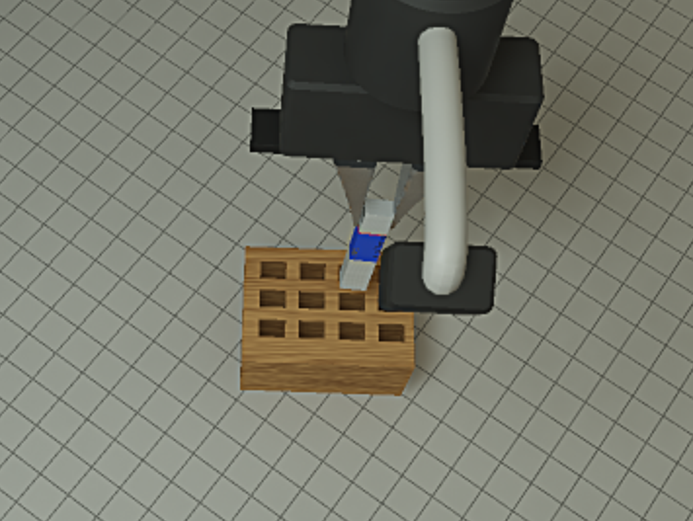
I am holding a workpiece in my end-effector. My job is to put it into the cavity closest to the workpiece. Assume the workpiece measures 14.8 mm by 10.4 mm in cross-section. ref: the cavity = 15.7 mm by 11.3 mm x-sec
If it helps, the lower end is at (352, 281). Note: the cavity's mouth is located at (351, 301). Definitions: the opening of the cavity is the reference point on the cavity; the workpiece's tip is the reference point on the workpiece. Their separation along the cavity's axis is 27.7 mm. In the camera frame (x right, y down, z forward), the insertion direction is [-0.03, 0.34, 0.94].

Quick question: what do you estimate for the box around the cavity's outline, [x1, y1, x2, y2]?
[338, 292, 364, 311]
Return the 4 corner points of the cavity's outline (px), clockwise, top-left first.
(338, 292), (364, 293), (364, 311), (338, 309)
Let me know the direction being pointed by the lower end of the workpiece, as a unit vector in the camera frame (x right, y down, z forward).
[-0.12, 0.47, 0.88]
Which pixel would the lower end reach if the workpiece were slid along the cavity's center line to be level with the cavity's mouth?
(346, 303)
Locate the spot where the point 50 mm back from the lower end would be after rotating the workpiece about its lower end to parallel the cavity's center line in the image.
(364, 238)
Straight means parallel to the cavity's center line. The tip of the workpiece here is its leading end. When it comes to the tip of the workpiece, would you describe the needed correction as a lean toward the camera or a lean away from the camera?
Away
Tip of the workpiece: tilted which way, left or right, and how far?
3° to the left
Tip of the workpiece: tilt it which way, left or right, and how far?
3° to the right
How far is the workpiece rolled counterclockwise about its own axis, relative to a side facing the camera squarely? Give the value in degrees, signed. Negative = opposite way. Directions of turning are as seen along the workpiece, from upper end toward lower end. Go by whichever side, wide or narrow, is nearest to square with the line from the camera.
17
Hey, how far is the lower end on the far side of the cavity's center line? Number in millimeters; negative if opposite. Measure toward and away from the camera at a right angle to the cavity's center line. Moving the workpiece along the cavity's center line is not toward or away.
-2
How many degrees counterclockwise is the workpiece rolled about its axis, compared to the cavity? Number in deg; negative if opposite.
-1
